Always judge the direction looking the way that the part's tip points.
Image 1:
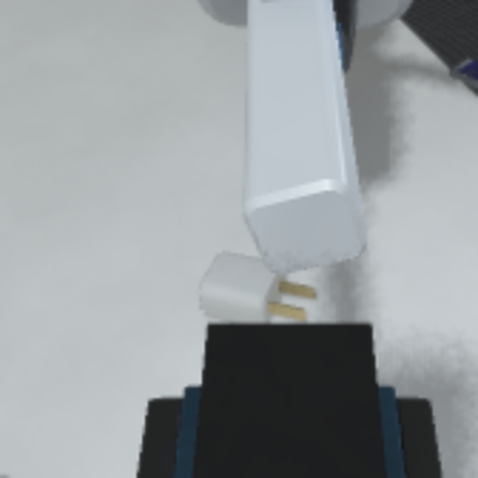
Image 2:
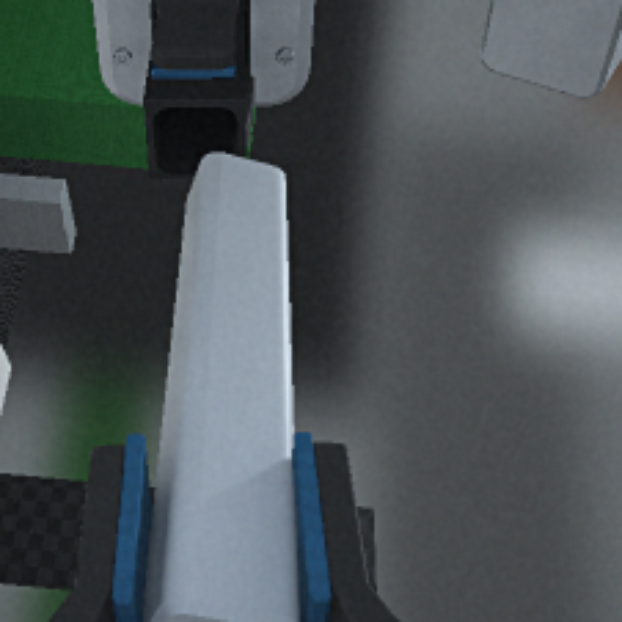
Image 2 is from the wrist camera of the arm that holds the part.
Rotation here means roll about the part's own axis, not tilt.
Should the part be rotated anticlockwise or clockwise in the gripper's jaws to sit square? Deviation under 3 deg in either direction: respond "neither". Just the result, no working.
anticlockwise
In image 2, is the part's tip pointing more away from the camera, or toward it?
away
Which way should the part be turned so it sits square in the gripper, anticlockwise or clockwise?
anticlockwise
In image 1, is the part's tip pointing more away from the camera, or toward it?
toward
